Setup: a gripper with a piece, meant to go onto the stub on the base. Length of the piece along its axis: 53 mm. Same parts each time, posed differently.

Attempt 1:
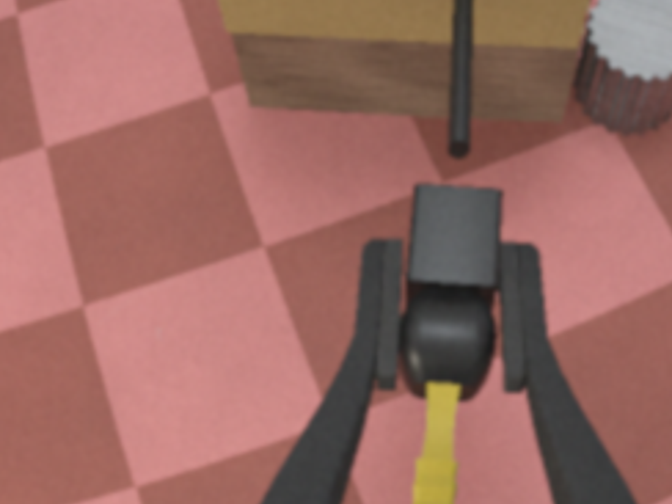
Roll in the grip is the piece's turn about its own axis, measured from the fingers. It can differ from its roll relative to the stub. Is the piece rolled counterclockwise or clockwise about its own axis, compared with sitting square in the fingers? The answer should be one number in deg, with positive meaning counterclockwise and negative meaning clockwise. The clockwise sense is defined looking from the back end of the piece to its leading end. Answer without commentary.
0

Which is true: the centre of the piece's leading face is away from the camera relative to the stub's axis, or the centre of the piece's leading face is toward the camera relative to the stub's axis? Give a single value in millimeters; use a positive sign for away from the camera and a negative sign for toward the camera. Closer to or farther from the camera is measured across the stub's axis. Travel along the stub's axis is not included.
4.0

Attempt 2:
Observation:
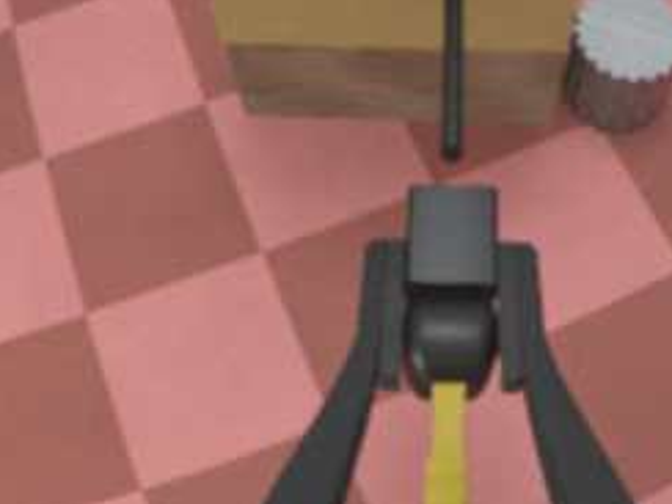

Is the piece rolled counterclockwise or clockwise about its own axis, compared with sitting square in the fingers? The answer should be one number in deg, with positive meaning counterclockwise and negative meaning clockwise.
0

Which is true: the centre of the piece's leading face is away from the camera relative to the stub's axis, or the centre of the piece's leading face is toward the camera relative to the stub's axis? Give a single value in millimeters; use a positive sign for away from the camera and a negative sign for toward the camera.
0.0

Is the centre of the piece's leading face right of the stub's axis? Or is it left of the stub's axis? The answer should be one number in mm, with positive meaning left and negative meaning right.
0.0

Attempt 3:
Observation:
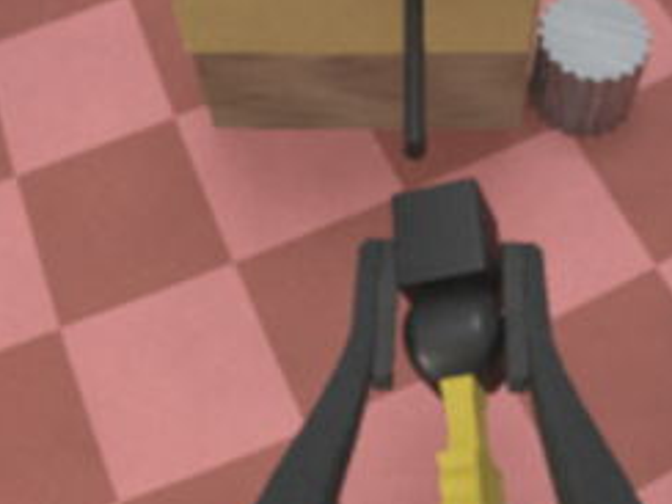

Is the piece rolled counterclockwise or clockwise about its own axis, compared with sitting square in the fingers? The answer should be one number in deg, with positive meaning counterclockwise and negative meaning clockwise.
17

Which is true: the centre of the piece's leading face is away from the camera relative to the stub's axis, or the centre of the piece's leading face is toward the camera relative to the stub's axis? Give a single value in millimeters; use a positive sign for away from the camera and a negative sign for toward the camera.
0.3

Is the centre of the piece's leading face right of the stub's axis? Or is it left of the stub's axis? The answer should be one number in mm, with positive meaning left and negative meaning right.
-4.2

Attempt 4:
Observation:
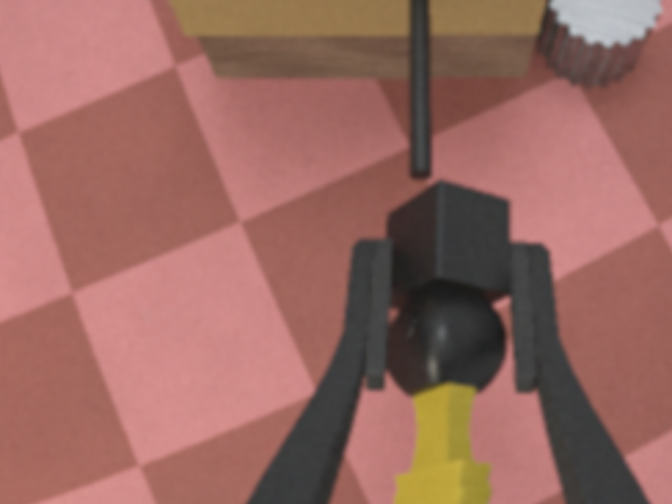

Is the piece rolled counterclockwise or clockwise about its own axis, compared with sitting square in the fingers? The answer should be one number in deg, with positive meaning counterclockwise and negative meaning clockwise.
-31

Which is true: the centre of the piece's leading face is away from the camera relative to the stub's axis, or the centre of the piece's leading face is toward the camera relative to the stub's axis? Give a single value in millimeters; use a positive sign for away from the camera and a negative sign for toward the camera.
-1.5

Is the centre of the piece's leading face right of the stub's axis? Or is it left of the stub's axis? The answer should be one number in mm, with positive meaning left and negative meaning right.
-3.7

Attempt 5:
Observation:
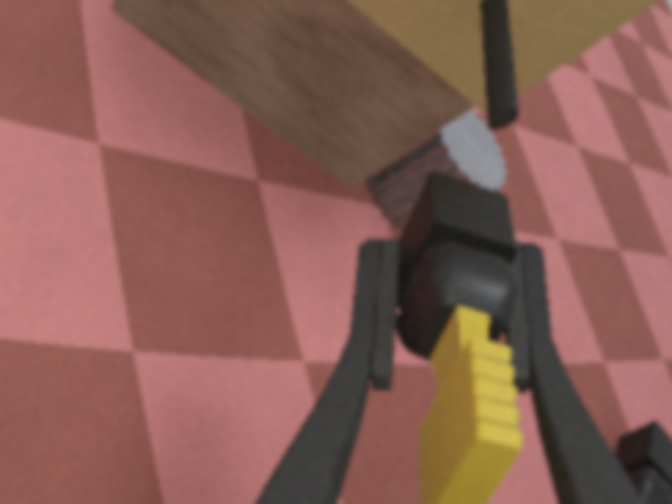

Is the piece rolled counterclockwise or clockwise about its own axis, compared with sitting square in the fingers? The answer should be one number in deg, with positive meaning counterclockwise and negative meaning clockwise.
-20

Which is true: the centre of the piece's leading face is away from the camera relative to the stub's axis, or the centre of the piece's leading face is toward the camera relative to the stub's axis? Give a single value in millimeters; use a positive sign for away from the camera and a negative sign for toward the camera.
4.2

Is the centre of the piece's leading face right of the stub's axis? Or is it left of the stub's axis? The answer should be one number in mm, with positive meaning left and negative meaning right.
8.4

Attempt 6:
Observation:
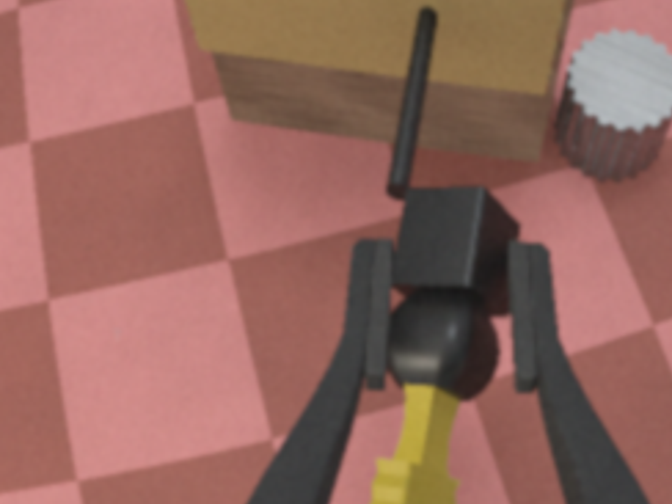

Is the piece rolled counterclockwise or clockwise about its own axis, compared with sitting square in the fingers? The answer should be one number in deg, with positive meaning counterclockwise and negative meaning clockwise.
26

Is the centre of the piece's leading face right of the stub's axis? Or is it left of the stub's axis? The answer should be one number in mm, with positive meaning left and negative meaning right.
-9.7

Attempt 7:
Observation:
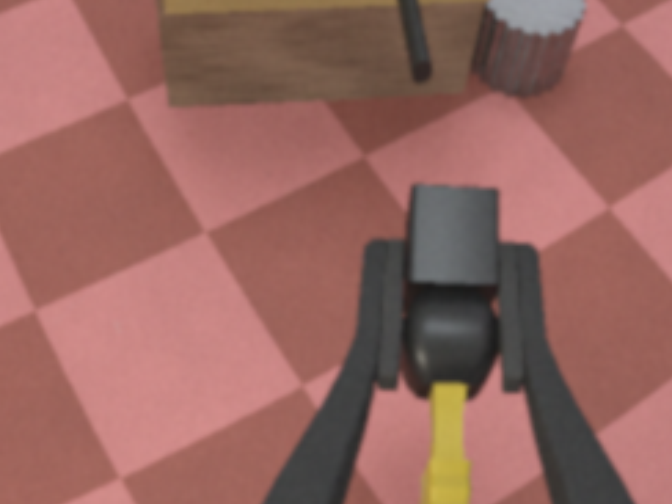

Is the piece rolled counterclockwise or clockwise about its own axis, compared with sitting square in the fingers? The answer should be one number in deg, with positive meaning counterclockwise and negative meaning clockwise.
-4

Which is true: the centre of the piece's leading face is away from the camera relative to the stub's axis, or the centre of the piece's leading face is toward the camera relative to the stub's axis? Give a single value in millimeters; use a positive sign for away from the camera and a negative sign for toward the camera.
-0.1

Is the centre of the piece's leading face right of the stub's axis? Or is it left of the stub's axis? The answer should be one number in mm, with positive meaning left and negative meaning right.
-0.2

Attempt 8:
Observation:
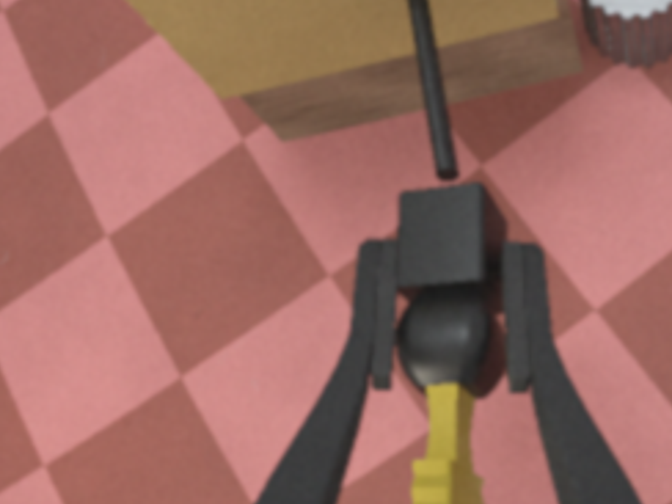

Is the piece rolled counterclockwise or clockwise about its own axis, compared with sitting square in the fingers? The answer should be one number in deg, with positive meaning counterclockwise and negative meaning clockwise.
19

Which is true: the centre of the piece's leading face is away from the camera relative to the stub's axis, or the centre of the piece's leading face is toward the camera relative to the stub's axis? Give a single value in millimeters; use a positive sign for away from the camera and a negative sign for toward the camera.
1.5

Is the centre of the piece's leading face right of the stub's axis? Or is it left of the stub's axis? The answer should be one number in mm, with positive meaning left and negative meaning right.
-0.2
